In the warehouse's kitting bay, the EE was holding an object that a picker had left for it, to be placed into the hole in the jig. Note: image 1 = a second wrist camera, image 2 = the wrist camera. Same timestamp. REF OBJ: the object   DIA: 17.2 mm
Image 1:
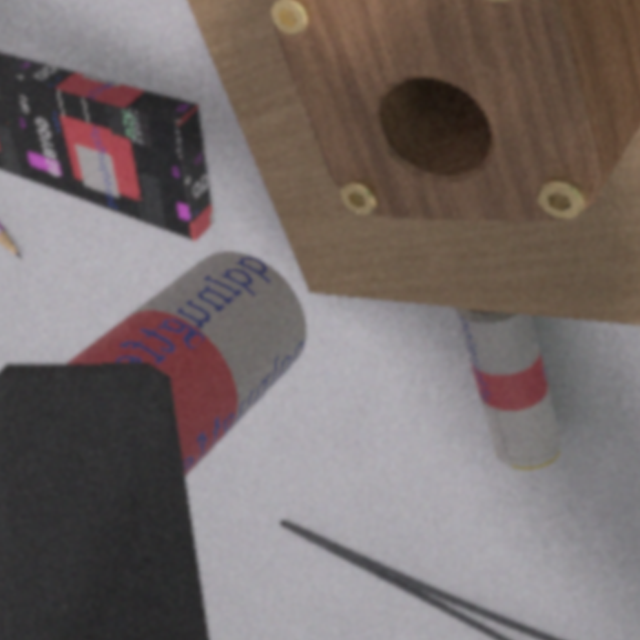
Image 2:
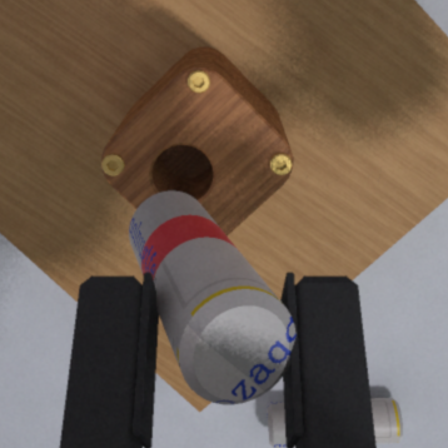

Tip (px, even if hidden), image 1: (249, 308)
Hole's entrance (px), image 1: (431, 130)
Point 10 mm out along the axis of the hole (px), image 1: (401, 166)
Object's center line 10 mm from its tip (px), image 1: (209, 344)
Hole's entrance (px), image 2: (182, 175)
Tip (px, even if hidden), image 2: (167, 227)
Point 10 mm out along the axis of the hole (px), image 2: (180, 186)
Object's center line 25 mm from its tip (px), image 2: (193, 271)
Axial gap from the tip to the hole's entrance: 46.4 mm
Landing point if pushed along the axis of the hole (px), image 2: (181, 164)
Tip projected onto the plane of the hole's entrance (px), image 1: (412, 119)
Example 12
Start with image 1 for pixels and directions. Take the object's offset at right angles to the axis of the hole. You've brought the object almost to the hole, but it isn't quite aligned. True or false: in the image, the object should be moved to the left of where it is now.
False
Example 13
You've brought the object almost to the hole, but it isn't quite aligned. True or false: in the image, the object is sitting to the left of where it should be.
True
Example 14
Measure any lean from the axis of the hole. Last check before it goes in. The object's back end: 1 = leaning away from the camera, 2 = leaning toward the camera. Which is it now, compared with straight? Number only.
2
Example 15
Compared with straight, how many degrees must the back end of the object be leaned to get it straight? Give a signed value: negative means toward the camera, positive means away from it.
+15°
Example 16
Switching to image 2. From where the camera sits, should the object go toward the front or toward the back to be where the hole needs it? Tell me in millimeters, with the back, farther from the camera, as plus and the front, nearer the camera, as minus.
+3.1 mm
